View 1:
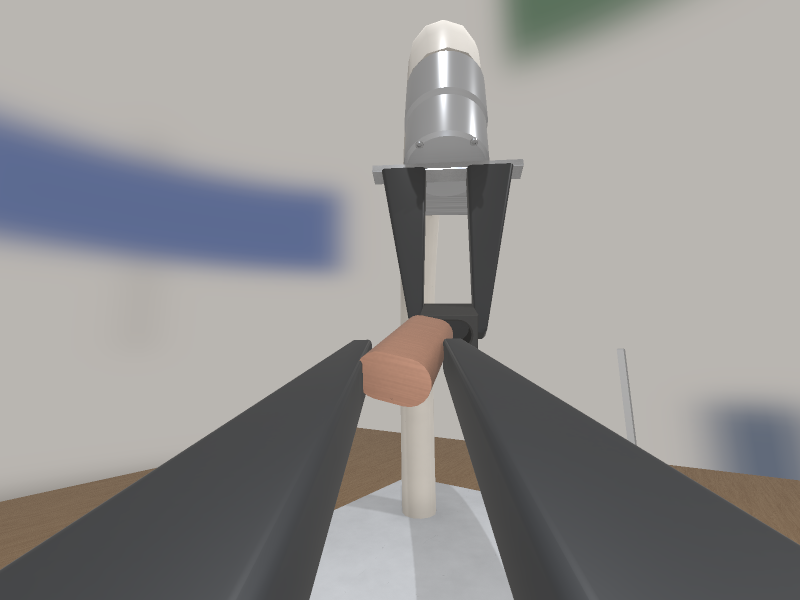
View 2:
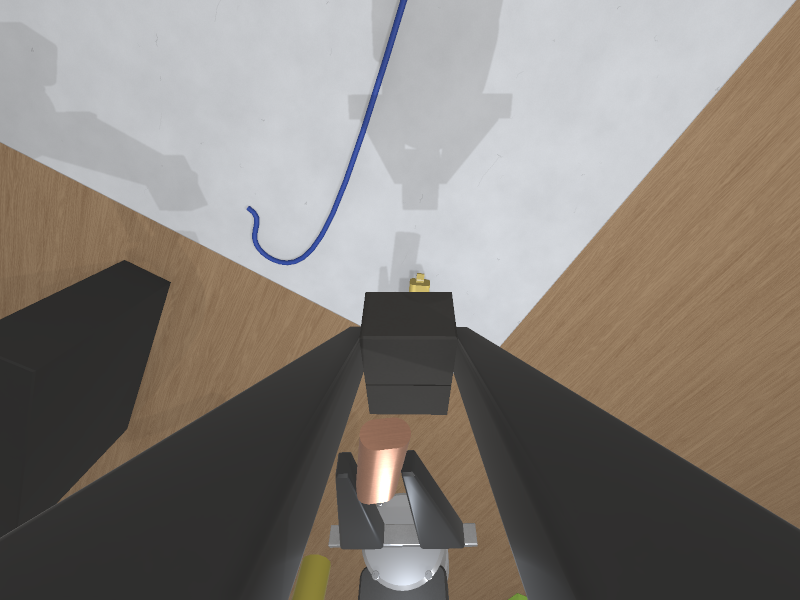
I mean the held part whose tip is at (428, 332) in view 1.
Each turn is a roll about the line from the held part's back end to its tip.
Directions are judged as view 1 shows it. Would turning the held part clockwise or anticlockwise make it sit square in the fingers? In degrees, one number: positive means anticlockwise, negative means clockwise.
11
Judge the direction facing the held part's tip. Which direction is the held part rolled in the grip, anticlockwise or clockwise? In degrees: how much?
Anticlockwise, 11 deg
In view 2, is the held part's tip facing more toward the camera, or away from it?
Toward
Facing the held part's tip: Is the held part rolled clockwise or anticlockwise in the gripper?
Anticlockwise
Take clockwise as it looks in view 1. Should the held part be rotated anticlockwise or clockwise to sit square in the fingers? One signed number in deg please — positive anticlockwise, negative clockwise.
11
